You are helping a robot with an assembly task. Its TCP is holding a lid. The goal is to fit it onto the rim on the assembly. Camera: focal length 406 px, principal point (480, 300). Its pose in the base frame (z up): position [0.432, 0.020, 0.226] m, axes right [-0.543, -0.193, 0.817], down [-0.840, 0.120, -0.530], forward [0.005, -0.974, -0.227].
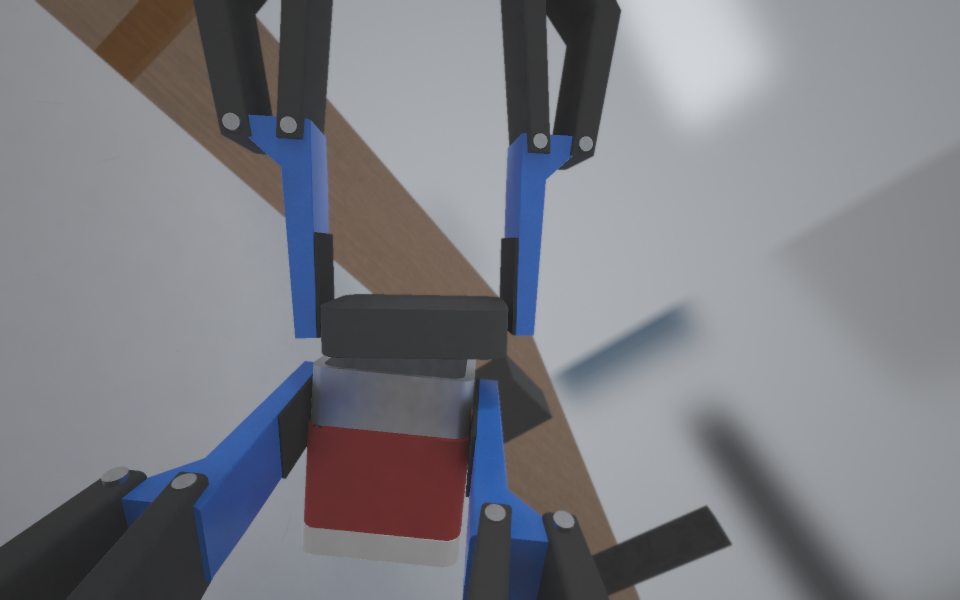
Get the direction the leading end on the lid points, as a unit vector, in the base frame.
[-0.82, -0.01, -0.57]

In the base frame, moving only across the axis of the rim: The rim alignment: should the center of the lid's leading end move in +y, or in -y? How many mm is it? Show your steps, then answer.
Move right ≈ -6.0 mm, along [-0.60, -0.34, 0.73]
Move away from the camera ≈ 4.3 mm, along [0.21, -0.94, -0.26]
y: -6.0 × -0.34 + 4.3 × -0.94 = -2.0 mm
Answer: 2.0 mm -y

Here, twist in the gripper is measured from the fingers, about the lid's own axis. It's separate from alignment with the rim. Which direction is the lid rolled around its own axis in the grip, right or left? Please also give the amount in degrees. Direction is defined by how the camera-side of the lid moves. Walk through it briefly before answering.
Across its leading end, its midline runs from (334, 343) to (504, 346)
Square in the fingers, that would run from (331, 346) to (502, 343)
So it's rolled about 7° left
Answer: 7° left

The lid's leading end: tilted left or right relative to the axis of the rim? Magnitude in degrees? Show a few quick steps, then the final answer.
Leading end at (419, 344)
10 mm back along its center line: (419, 316)
If it were straight, that would be at (421, 316)
The difference has a component of 2.3 px left
At about 2.91 px/mm, that's 2.3 / 2.91 = 0.8 mm
Its back end leans asin(0.8 / 10) = 5° that way, so its leading end points right
Answer: 5° right

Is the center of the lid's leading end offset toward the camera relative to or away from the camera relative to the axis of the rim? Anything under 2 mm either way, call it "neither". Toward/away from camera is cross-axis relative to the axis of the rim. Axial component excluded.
Toward

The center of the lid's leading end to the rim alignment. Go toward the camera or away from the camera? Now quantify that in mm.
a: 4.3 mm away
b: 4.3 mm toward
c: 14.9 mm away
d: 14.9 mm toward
a

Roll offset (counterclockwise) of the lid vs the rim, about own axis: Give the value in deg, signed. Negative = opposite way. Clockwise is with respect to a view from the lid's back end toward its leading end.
2

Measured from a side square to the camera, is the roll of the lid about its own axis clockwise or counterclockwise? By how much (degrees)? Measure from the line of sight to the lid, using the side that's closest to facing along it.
7° clockwise

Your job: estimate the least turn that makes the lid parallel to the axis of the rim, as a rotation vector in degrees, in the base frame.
[0, -5, 0]
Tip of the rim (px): (401, 360)
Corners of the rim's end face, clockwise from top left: (308, 365), (341, 342), (476, 356), (474, 382)
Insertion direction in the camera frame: [-0.10, 0.98, 0.14]
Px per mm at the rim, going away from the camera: 0.8
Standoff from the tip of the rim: 7.5 mm
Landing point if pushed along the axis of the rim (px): (417, 365)
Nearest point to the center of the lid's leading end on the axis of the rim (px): (402, 340)
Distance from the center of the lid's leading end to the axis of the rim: 7.4 mm
